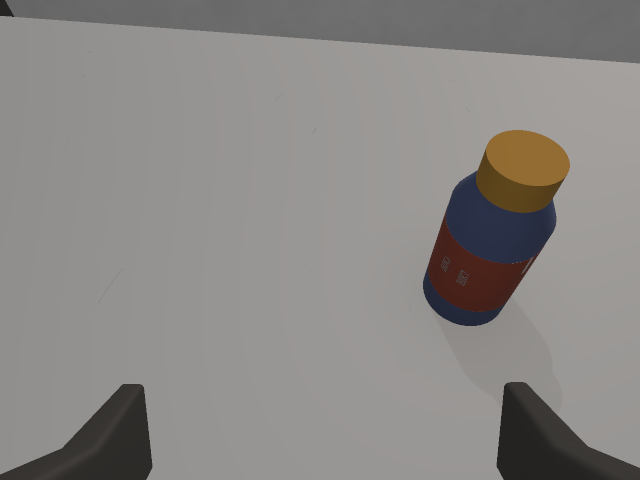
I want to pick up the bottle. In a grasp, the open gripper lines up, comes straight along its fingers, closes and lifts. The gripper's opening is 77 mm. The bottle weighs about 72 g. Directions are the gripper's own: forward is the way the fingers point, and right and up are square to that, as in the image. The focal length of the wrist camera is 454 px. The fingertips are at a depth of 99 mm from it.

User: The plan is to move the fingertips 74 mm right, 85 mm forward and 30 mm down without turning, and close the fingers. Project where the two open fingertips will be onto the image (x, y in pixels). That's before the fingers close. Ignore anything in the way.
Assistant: (409, 362) and (595, 361)

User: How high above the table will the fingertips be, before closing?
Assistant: 19 mm

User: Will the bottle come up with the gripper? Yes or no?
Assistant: No

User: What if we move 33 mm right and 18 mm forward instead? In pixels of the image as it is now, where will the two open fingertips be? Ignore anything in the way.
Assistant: (301, 383) and (602, 382)

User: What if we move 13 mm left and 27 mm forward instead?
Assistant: (137, 367) and (416, 366)

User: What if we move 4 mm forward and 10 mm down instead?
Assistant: (158, 454) and (490, 453)

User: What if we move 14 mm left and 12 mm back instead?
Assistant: (49, 469) and (449, 468)

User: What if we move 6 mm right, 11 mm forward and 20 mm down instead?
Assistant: (195, 470) and (500, 469)
